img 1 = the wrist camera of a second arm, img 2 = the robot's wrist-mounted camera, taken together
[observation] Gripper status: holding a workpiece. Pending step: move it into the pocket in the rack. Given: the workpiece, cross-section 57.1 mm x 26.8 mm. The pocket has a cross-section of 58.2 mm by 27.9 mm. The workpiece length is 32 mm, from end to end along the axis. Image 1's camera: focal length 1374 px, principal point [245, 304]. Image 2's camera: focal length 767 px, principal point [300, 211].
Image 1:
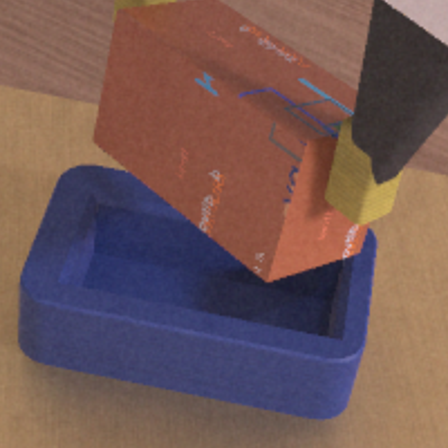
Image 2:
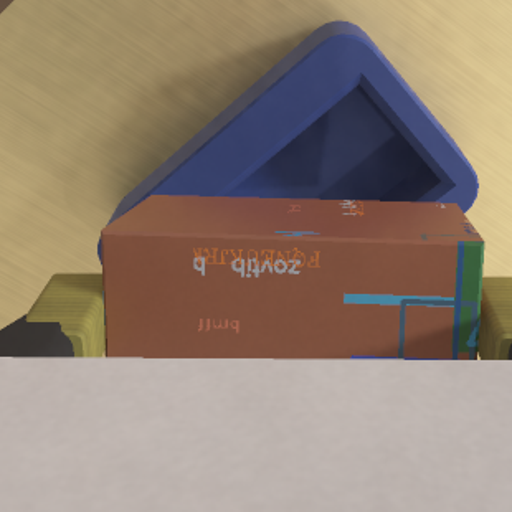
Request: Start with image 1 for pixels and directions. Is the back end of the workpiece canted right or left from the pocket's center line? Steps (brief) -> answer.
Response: Leading end at [222, 198]
30 mm back along its center line: [254, 70]
If it were straight, that would be at [241, 81]
The difference has a component of 11.1 px right
At about 5.06 px/mm, that's 11.1 / 5.06 = 2.2 mm
Its back end leans asin(2.2 / 30) = 4° that way, so its leading end points left
So: right

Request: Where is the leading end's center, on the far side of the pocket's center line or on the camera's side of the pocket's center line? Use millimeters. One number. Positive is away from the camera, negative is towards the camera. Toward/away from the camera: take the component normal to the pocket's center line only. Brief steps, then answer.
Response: Image 1: leading end at [222, 198], pocket at [212, 262]
Image 2: leading end at [301, 267], pocket at [296, 222]
Let g be the gap along the axis, d the offset away from image 1's camera, and s the offset to the right in image 1
s ≈ -0.1 mm
In image 1 it looks 13.7 mm out along the axis: 0.74 g + 0.68 d = 13.7
In image 2 it looks 8.6 mm out along the axis: 0.39 g - 0.68 d - 0.63 s = 8.6
Solving: g = 19.7 mm, d = -1.3 mm
So: -1.3

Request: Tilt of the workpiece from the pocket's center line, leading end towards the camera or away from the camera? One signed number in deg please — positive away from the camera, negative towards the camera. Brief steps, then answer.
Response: Leading end at [222, 198]
30 mm back along its center line: [254, 70]
If it were straight, that would be at [241, 81]
The difference has a component of 16.3 px away from the camera
At about 2.93 px/mm, that's 16.3 / 2.93 = 5.6 mm
Its back end leans asin(5.6 / 30) = 11° that way, so its leading end points towards the camera
So: -11

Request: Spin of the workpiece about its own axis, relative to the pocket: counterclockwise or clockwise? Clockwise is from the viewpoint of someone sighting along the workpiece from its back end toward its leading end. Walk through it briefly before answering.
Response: Across its leading end, its midline runs from [141, 134] to [312, 267]
Matched to the pocket, that would run from [93, 164] to [350, 231]
So it's rolled about 42° clockwise
So: clockwise
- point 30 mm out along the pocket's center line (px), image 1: [229, 156]
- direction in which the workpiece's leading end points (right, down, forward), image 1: [-0.22, 0.81, 0.55]
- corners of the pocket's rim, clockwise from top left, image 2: [153, 258], [360, 86], [443, 184], [240, 341]
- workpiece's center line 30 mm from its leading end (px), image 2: [289, 319]
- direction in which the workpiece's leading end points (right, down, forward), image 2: [0.06, -0.20, 0.98]
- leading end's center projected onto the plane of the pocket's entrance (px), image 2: [300, 226]
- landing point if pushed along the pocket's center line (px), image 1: [211, 266]

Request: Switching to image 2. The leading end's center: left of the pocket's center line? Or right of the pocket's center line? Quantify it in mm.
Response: right, 0.8 mm

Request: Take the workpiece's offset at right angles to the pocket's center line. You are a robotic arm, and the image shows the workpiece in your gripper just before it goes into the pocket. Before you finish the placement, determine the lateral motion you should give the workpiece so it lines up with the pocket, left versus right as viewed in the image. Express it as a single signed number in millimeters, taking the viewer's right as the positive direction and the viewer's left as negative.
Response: -0.8 mm
